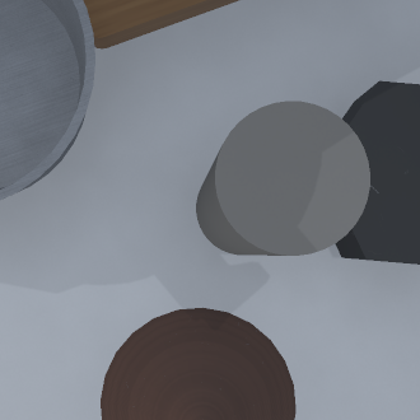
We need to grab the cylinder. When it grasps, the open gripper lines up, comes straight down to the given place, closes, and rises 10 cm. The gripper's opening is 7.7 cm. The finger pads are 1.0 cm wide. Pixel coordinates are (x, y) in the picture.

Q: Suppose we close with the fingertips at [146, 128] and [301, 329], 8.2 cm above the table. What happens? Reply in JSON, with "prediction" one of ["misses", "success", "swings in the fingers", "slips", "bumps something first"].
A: {"prediction": "slips"}
